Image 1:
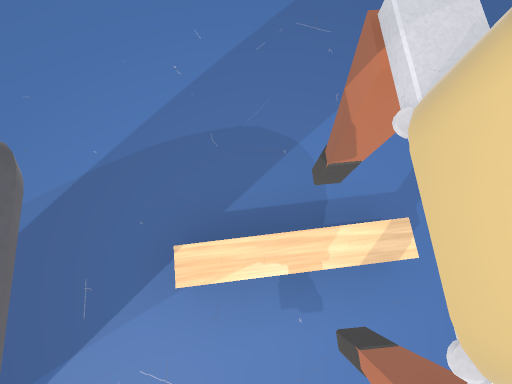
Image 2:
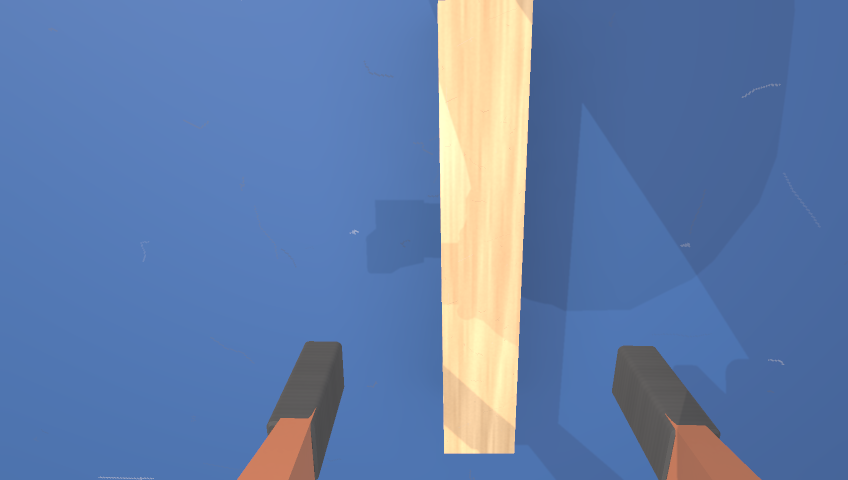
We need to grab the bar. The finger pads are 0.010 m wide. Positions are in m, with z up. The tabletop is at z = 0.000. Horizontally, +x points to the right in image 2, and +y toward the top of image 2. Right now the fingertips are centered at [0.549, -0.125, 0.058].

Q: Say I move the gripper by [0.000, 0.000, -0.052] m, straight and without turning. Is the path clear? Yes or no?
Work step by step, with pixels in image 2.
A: Path of the gripper's tip: [478, 367] to [465, 276]
Height above the table: 0.058 m to 0.006 m
Nothing is in the way.
Answer: Yes
